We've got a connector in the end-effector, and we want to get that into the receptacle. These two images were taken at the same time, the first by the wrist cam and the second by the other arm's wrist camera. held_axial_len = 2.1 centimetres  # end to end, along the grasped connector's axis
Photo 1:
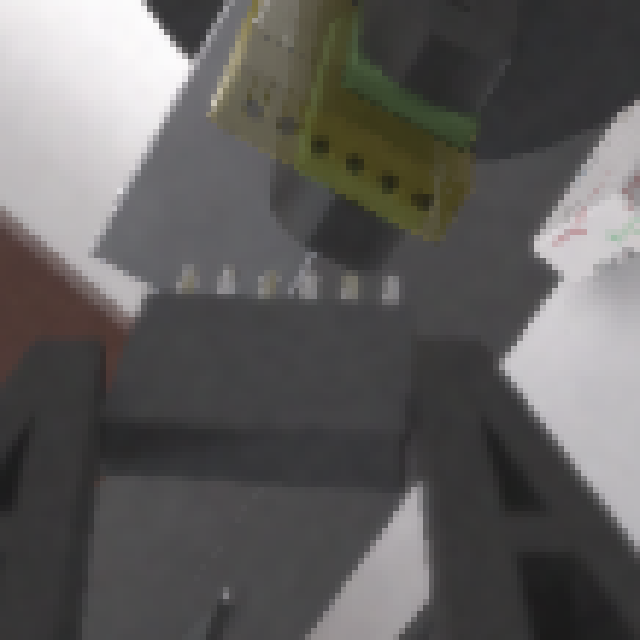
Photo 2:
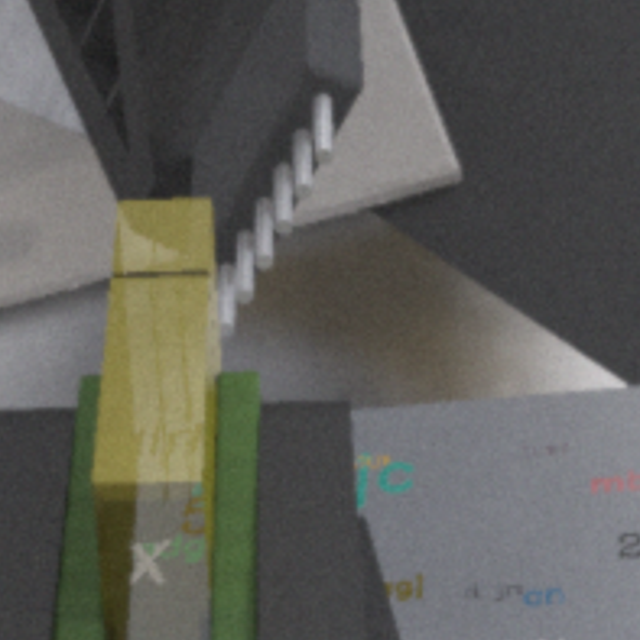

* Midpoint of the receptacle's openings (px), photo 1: (338,156)
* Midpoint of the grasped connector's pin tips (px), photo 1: (290,278)
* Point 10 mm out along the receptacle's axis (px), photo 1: (326,218)
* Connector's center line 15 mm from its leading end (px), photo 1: (264,396)
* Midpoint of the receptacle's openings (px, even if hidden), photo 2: (174,336)
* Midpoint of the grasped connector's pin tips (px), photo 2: (273,244)
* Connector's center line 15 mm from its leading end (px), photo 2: (273,108)
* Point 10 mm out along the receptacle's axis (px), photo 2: (179,232)
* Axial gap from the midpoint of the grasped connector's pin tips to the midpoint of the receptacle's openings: 8.8 mm
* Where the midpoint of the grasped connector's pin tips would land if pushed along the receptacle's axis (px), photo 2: (274,335)
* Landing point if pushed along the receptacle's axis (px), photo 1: (303,221)

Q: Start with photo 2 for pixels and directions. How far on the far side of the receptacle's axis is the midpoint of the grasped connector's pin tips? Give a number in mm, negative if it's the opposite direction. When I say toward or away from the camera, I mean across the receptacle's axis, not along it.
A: -0.2

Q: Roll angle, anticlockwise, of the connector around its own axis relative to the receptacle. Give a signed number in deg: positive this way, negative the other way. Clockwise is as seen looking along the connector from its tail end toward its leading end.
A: 28

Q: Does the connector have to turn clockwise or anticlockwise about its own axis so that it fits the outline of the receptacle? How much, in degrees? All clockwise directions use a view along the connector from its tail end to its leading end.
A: 28 deg clockwise

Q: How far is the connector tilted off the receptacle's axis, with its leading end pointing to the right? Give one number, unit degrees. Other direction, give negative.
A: 0

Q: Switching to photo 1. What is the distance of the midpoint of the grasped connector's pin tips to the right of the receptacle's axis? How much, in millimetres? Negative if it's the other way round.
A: -1.4

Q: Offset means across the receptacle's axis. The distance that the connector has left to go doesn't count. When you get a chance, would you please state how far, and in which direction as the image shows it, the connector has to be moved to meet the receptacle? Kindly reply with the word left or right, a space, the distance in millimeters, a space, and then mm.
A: right 1.4 mm
